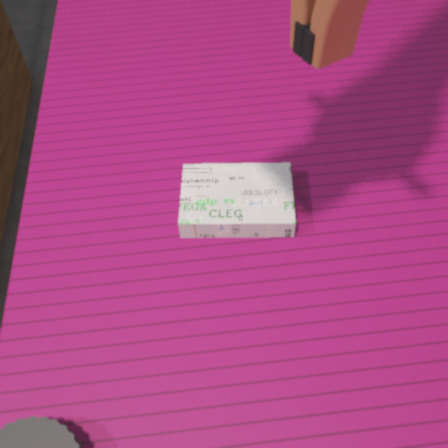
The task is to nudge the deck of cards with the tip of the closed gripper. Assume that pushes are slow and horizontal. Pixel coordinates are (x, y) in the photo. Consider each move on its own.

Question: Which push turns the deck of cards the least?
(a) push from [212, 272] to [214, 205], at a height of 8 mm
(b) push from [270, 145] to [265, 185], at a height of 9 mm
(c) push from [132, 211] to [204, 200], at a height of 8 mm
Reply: (c)

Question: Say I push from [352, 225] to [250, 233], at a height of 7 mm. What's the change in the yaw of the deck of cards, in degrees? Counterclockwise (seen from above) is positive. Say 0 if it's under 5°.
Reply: -35

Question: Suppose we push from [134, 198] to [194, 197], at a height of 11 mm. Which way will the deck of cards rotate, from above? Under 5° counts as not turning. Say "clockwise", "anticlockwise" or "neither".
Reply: neither

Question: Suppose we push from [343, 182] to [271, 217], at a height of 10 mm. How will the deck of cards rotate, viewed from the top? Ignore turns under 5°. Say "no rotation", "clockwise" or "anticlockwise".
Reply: clockwise

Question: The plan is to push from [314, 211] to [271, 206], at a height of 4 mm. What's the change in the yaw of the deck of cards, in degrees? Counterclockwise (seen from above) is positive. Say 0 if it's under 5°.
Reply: 0

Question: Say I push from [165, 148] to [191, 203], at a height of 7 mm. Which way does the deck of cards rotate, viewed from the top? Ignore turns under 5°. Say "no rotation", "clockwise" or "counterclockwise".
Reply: counterclockwise

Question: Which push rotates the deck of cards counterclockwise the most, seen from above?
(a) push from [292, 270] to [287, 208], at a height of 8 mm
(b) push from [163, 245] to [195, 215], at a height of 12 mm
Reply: (a)

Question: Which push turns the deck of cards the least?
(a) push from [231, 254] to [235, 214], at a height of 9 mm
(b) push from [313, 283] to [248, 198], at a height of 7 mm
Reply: (a)
